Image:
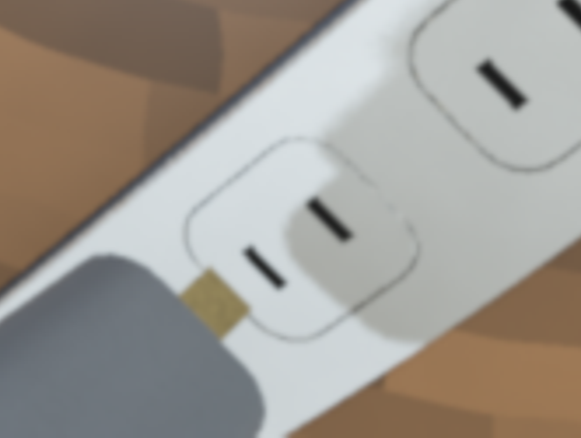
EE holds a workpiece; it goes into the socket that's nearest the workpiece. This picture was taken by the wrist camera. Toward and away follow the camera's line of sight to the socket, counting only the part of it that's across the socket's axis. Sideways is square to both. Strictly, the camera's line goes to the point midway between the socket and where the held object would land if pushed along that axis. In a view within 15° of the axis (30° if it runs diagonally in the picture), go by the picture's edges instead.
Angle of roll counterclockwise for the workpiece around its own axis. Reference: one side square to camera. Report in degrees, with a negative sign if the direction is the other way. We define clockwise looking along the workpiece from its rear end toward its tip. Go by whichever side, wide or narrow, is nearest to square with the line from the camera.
-3

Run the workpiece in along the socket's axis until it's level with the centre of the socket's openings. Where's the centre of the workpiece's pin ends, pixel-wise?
x=269, y=220

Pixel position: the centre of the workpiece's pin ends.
x=195, y=317

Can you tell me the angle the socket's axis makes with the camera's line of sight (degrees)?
35

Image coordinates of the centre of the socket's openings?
x=296, y=244

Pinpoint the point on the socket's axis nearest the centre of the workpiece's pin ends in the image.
x=226, y=344

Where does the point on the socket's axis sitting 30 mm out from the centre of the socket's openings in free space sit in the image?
x=209, y=369

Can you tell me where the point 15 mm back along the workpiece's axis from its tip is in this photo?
x=129, y=379

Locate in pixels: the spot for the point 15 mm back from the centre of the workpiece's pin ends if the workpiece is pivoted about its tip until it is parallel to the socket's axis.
x=138, y=389

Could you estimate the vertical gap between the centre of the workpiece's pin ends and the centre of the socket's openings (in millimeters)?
24.8

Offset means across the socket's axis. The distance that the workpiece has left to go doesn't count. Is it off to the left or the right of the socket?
left

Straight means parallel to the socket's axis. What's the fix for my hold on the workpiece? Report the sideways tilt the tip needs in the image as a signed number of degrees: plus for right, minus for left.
-5°

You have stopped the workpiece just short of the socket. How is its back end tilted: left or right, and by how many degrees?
Left, 5°

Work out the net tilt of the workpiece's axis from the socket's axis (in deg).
5

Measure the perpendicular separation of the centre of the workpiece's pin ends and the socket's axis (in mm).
4.5
